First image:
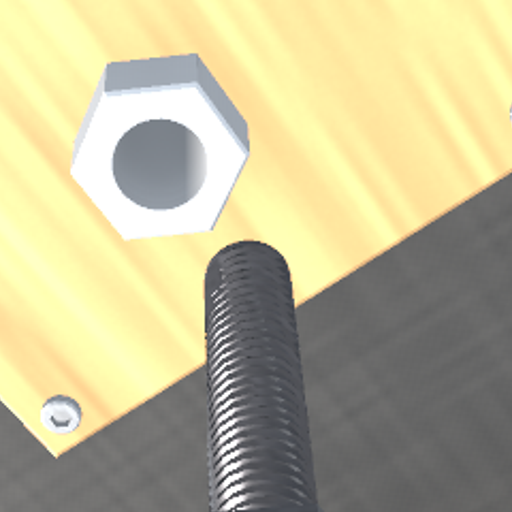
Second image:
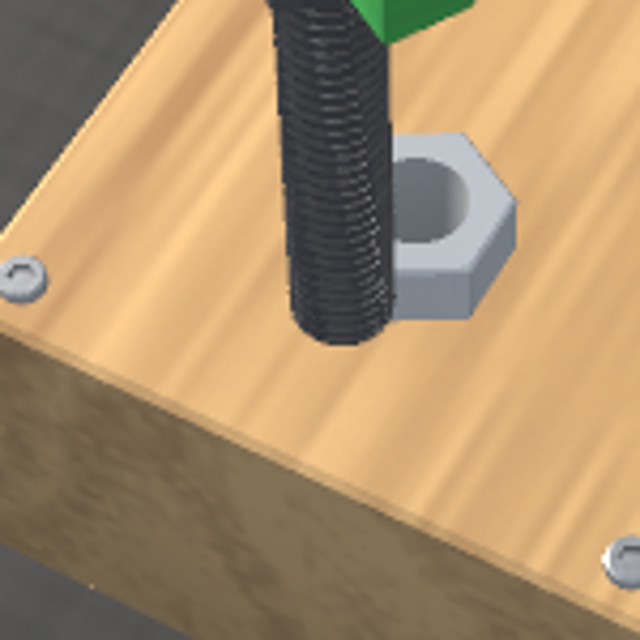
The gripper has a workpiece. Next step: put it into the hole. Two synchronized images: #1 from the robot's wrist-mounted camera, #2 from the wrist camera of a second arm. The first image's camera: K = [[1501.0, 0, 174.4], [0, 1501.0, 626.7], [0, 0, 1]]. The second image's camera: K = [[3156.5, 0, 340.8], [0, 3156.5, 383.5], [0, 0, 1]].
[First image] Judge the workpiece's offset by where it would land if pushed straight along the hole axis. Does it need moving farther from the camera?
No.
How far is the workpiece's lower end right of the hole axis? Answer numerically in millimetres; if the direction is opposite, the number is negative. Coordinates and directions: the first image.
9
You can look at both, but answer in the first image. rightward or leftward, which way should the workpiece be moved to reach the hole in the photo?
leftward
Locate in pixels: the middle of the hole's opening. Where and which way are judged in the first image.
(159,165)
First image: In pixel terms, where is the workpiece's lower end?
(247,278)
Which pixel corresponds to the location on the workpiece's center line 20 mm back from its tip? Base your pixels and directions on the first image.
(254,375)
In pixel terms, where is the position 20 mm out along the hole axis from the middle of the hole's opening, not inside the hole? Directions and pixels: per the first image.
(158,255)
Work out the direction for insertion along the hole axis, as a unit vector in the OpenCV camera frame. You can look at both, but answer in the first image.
[0.00, -0.67, 0.75]
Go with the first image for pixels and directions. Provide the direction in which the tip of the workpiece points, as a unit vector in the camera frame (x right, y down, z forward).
[0.00, -0.67, 0.75]
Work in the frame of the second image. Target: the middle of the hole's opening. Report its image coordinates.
(416,200)
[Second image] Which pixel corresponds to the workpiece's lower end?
(342,305)
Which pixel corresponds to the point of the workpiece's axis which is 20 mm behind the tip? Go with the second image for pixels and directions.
(337,177)
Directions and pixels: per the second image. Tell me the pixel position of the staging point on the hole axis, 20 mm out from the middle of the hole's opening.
(415,70)
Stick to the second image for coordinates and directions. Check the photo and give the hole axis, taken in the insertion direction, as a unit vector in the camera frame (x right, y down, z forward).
[0.02, 0.55, 0.84]
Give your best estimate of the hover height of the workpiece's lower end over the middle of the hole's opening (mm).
2
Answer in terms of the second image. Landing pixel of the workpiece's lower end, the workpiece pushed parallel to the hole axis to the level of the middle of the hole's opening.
(343,320)
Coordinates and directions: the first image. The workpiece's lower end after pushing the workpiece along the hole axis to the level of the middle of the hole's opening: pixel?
(246,268)
